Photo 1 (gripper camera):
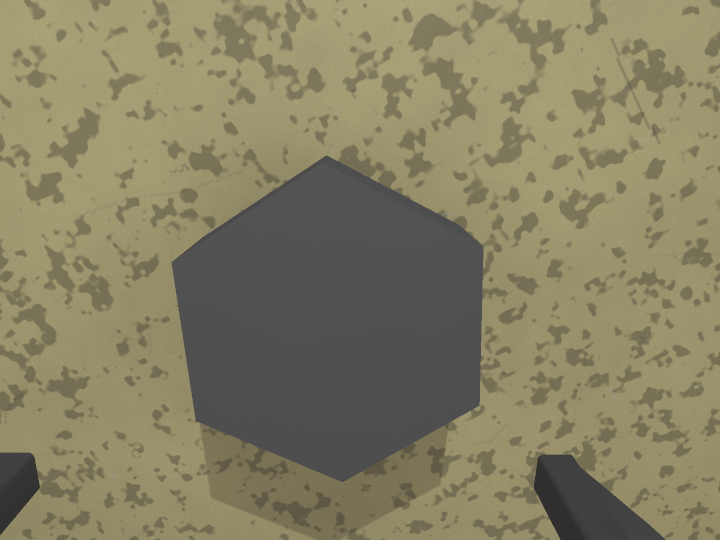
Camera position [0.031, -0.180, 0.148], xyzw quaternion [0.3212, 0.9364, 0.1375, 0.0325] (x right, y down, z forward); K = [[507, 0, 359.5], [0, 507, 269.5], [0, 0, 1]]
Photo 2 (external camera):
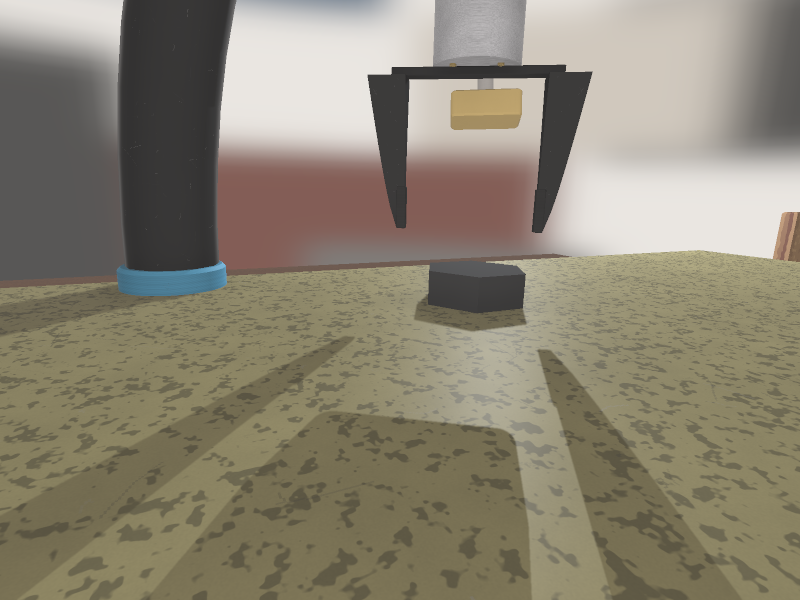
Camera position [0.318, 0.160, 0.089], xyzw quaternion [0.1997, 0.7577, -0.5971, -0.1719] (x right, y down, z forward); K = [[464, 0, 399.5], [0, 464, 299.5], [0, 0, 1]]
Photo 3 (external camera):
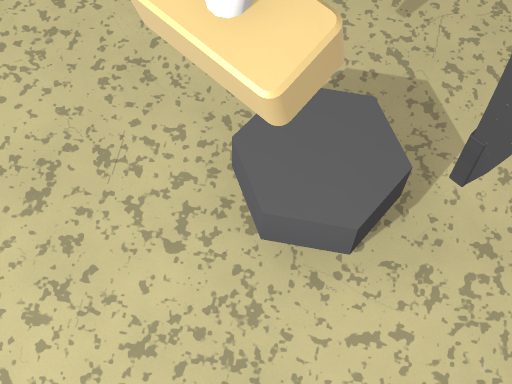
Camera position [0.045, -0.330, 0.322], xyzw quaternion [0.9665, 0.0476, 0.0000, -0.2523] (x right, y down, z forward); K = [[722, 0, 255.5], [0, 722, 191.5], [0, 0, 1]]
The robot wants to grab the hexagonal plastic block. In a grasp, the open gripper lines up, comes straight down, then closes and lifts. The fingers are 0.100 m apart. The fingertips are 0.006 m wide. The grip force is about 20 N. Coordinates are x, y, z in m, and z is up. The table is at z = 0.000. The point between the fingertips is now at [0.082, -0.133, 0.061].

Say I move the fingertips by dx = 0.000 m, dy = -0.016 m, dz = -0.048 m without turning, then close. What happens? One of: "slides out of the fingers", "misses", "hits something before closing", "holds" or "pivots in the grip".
hits something before closing
